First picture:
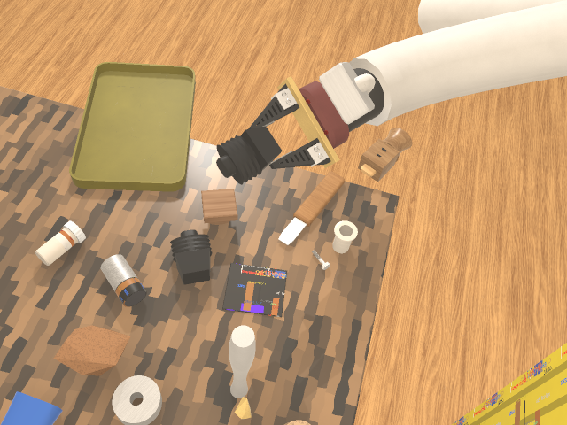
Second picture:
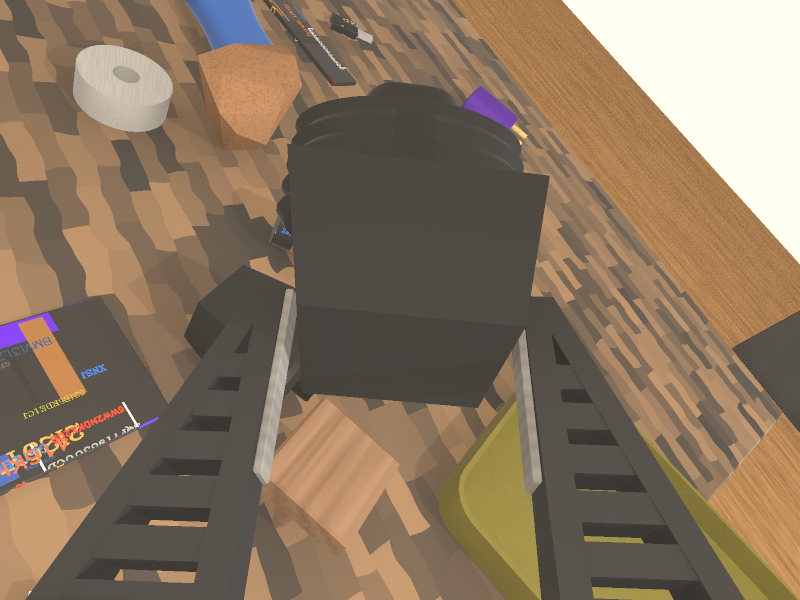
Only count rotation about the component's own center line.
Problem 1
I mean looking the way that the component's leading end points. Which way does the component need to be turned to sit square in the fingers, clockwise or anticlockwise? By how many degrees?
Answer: Anticlockwise, 6 degrees

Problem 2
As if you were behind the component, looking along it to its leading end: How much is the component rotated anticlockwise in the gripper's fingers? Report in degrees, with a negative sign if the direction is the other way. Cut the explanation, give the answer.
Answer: -6

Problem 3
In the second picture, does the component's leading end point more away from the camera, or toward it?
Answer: Away
